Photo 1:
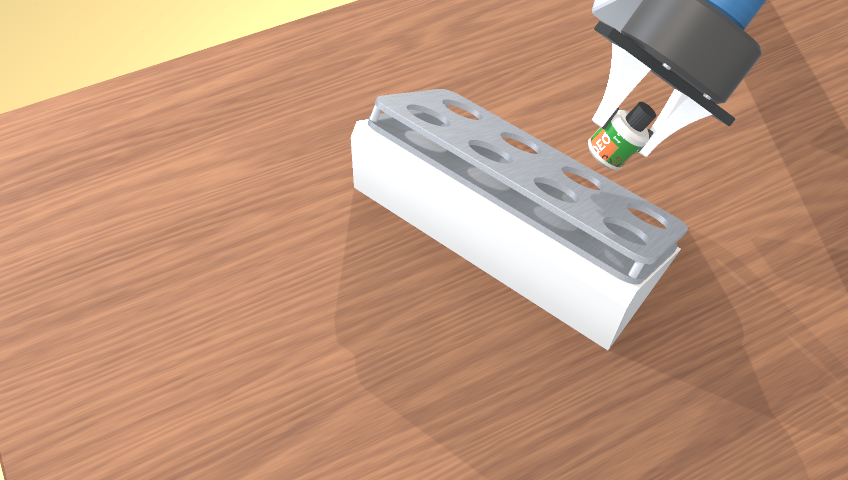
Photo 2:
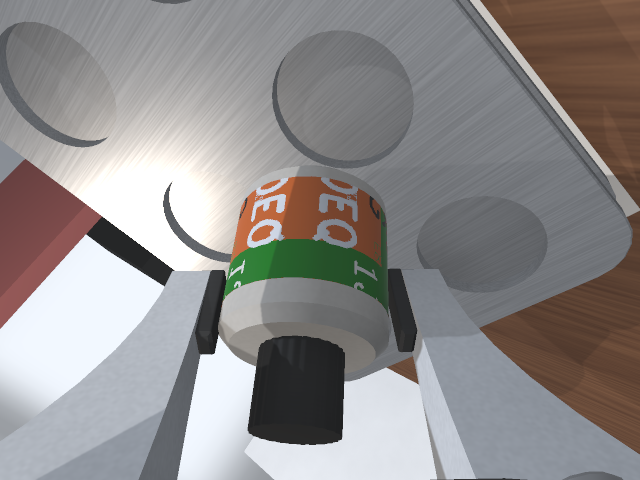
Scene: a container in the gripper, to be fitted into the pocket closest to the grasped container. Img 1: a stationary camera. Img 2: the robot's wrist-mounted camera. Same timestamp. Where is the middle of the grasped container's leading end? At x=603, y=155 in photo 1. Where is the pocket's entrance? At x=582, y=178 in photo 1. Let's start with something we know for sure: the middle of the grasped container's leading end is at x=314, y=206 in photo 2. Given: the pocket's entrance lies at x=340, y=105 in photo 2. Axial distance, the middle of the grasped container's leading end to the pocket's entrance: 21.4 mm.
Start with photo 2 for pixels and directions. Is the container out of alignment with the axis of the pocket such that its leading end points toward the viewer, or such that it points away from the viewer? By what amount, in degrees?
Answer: toward, 14°
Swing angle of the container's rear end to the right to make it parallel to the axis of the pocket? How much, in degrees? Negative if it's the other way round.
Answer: -13
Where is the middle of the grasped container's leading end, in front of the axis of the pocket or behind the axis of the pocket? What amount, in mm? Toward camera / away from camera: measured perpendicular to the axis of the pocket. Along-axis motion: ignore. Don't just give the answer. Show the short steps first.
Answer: Photo 2: leading end at x=314, y=206, pocket at x=340, y=105
Photo 1: leading end at x=603, y=155, pocket at x=582, y=178
Let g be the gap along the axis, d the offset away from photo 2's camera, and s the offset to the right in photo 2
s ≈ 2.6 mm
In photo 2 it looks 18.6 mm out along the axis: 0.42 g + 0.91 d - 0.03 s = 18.6
In photo 1 it looks 17.8 mm out along the axis: 0.96 g - 0.27 d + 0.06 s = 17.8
Solving: g = 21.4 mm, d = 10.7 mm
Final answer: behind, 10.7 mm
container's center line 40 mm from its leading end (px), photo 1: x=647, y=110
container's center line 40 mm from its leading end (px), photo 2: x=295, y=432
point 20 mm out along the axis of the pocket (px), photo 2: x=321, y=151
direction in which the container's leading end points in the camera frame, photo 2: [0.06, -0.83, 0.56]
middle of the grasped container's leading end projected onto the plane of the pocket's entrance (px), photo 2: x=335, y=152
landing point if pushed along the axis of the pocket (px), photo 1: x=587, y=185
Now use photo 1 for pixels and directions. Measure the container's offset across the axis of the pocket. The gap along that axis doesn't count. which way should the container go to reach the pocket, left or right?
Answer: left
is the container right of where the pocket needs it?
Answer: yes
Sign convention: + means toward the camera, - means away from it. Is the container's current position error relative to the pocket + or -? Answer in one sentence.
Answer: The error is +.
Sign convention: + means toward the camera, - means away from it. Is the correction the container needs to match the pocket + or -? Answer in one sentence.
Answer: The correction is -.
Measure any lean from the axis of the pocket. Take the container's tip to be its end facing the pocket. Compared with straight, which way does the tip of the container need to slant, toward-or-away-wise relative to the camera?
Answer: Toward the camera
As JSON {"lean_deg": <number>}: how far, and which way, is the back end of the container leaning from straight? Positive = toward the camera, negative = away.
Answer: {"lean_deg": 11}
